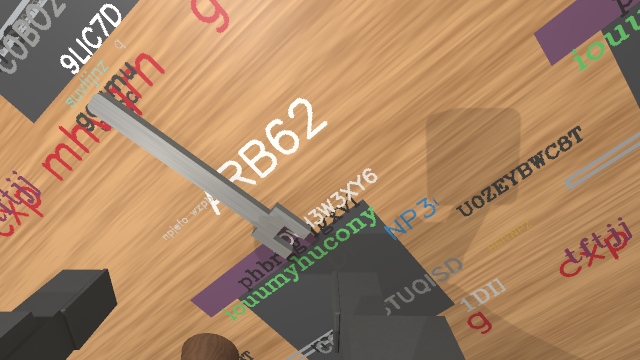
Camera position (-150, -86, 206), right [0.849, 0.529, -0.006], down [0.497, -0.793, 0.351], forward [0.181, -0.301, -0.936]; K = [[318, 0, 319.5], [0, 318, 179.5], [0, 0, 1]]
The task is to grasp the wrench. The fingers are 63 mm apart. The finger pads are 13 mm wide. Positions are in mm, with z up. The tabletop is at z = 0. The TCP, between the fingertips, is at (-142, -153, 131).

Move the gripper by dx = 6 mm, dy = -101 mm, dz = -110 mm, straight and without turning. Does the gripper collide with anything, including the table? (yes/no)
no

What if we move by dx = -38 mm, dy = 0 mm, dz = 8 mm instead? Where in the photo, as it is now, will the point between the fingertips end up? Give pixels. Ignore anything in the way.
(72, 241)

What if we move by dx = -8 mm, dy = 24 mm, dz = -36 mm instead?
(259, 168)

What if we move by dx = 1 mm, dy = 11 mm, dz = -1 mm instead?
(243, 257)

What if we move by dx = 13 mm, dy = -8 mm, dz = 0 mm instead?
(248, 325)

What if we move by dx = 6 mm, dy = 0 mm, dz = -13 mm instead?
(250, 269)

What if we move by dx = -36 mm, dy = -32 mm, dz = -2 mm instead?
(72, 304)

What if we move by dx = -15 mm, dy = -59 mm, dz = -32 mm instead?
(153, 318)

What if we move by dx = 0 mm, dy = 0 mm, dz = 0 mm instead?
(223, 286)
